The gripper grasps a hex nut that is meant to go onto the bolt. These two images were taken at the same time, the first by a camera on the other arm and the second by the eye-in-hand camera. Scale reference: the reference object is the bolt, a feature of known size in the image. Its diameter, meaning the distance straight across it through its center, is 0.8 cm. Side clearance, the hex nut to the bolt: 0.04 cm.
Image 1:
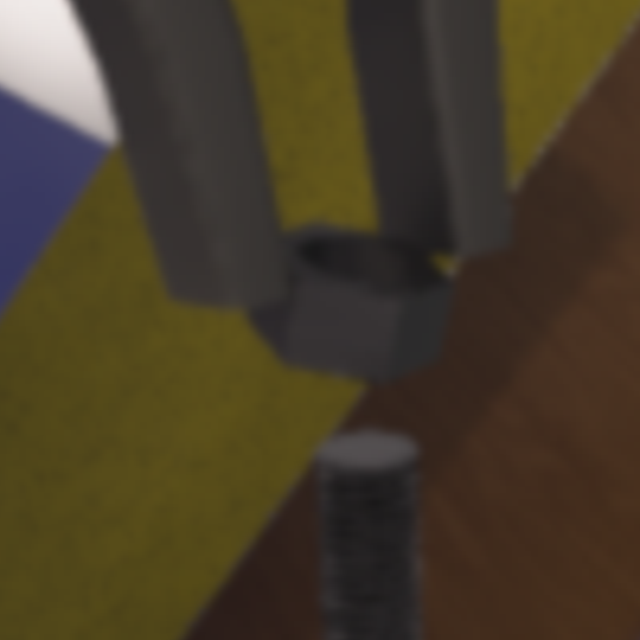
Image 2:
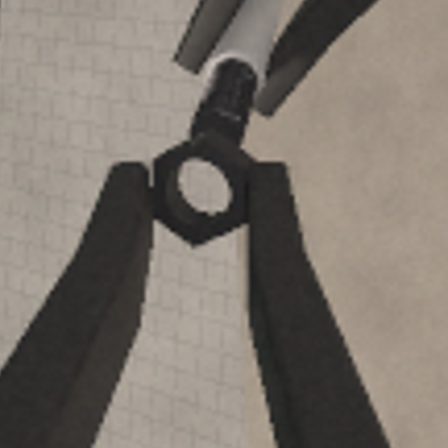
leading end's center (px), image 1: [341, 343]
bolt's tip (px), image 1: [366, 448]
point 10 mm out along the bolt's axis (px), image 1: [362, 318]
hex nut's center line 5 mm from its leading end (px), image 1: [352, 281]
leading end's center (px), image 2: [210, 181]
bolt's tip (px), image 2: [215, 136]
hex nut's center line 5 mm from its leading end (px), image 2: [200, 189]
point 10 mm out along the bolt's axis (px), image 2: [206, 166]
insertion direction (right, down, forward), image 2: [0.09, -0.29, 0.95]
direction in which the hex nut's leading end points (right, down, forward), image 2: [0.21, -0.08, 0.97]
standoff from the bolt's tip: 7.3 mm
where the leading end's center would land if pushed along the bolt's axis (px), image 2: [217, 158]
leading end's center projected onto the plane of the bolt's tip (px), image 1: [344, 436]

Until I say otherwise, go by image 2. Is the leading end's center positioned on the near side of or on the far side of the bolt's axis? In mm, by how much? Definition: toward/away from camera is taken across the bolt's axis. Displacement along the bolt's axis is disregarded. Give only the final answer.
3.3 mm to the far side

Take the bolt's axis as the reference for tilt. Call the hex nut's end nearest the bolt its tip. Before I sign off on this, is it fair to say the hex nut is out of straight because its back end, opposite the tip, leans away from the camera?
No

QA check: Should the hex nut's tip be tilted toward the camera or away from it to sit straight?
The tip should be tilted 9.8° toward the camera.
